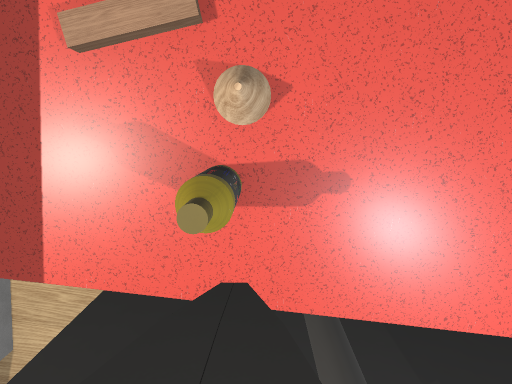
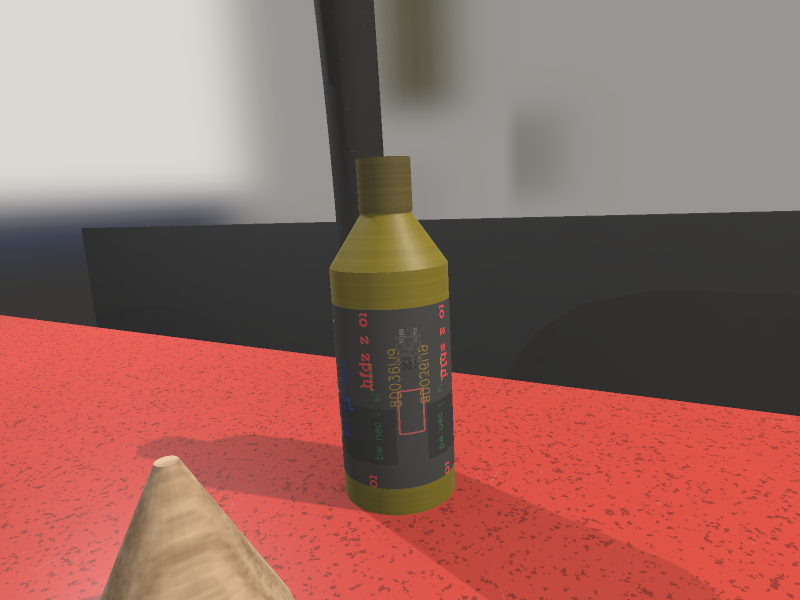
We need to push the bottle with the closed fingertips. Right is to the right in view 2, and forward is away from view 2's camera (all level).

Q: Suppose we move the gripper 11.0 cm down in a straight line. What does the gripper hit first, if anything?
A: Nothing
